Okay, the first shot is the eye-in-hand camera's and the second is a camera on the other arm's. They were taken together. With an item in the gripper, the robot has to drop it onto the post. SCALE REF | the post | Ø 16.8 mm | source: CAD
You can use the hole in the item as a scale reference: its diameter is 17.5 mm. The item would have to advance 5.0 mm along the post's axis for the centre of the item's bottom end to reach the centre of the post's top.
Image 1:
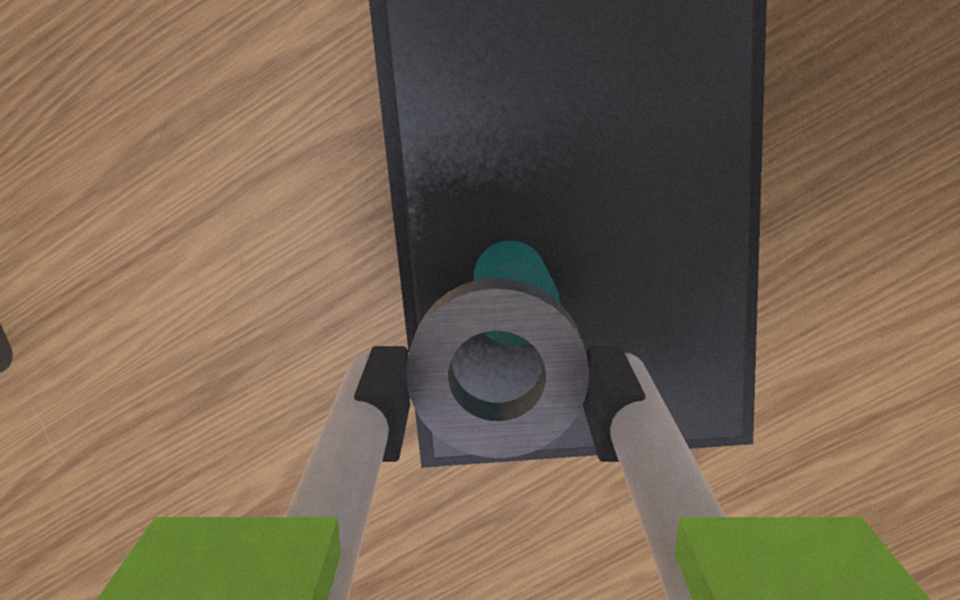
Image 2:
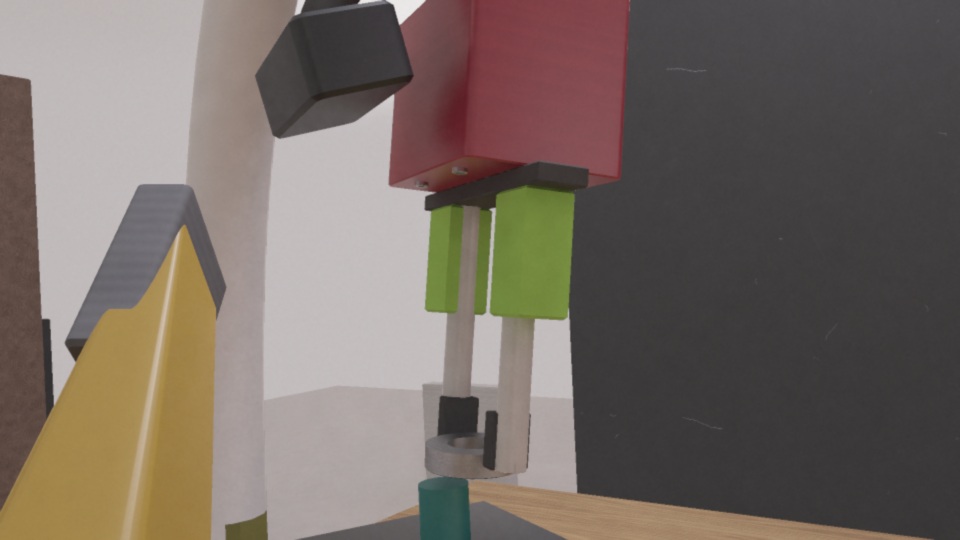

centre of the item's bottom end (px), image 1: (497, 360)
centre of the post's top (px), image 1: (516, 304)
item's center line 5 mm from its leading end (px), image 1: (497, 370)
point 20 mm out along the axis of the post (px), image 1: (522, 335)
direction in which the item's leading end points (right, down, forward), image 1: [0.04, -0.28, 0.96]
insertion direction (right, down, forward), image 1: [0.00, -0.25, 0.97]
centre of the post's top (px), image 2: (443, 483)
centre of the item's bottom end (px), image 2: (473, 466)
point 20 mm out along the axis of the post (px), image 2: (440, 422)
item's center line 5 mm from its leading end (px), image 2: (473, 451)
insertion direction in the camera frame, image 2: [0.05, 1.00, 0.00]
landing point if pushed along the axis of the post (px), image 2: (474, 481)
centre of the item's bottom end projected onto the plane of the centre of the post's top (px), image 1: (496, 351)

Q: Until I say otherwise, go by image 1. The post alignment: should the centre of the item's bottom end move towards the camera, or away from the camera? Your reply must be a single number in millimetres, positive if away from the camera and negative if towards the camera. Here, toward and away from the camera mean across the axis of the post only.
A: -9.0

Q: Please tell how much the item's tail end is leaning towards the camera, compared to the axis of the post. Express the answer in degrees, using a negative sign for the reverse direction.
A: -1.9

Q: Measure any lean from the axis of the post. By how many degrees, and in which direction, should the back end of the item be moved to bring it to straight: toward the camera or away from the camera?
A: 1.9°, toward the camera

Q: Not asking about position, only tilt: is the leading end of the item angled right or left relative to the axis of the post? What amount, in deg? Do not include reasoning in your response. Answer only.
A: 2.3 degrees right

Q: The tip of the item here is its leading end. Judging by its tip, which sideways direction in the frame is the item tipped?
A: Right

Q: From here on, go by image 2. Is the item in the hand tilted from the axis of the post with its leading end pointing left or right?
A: left

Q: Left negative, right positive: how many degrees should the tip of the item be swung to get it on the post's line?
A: 2.9°

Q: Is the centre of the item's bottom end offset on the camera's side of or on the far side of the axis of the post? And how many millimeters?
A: 0.2 mm to the far side

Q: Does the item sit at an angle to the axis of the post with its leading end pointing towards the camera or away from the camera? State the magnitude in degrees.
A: 1.0 degrees away
